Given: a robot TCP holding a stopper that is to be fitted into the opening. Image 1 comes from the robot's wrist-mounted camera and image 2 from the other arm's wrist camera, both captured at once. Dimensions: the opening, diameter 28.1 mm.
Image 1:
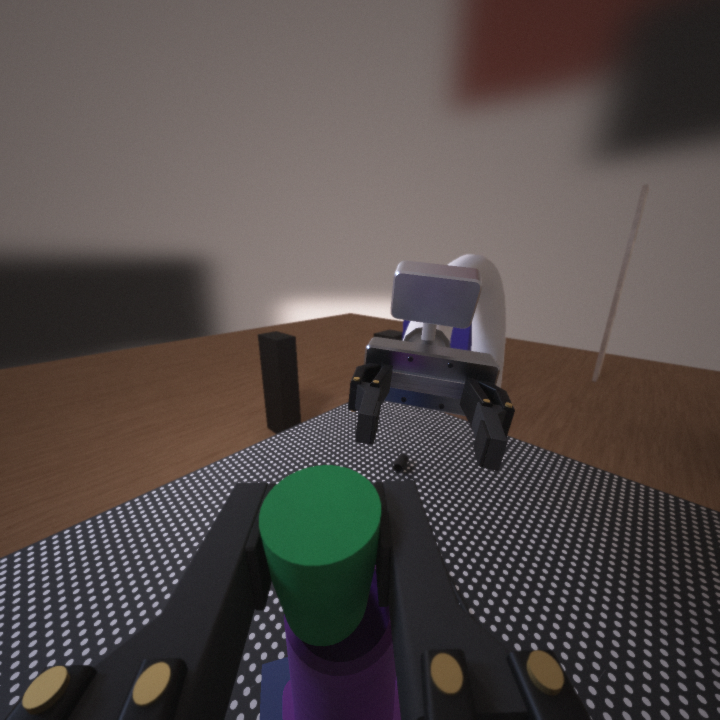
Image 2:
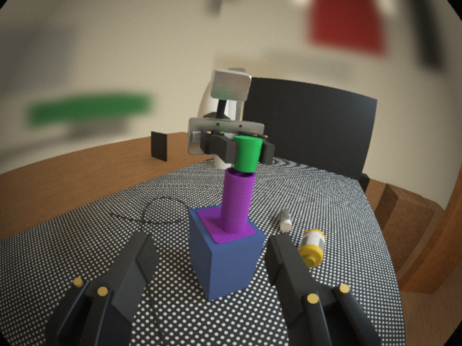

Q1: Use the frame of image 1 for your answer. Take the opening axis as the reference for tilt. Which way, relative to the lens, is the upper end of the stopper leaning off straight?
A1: Toward the lens

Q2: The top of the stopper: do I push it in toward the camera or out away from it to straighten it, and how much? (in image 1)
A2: Out away from the camera, 3 degrees

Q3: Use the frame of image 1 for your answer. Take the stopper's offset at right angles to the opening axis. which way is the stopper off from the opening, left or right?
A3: left

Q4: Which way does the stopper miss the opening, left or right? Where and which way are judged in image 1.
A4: left

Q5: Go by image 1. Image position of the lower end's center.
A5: (326, 595)

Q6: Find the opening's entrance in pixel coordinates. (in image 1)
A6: (342, 601)

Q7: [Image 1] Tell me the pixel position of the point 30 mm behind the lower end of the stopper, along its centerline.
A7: (321, 517)

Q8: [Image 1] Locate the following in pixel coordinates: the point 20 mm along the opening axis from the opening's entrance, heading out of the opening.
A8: (341, 549)

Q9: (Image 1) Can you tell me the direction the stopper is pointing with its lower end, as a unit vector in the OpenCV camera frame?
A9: [0.00, 0.93, 0.36]

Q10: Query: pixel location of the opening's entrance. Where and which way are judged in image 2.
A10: (240, 172)

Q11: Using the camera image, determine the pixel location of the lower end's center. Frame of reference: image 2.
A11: (244, 168)

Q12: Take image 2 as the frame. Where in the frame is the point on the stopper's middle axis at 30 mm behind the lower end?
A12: (248, 141)

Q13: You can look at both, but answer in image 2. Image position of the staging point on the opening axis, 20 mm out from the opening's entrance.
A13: (242, 154)

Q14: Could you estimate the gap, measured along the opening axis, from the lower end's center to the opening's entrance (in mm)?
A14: 3.6 mm

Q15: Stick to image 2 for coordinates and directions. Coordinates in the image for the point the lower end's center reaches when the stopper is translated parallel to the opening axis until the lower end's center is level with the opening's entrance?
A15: (244, 171)

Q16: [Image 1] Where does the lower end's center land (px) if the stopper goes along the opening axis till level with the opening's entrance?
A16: (326, 603)

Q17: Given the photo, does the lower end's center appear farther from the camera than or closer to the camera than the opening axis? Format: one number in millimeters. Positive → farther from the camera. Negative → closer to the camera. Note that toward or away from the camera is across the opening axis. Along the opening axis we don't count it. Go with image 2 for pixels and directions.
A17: 2.2

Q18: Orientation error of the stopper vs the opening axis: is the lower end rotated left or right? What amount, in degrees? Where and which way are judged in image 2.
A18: Right, 1°

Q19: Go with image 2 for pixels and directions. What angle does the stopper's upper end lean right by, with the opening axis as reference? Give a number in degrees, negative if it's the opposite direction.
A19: -1
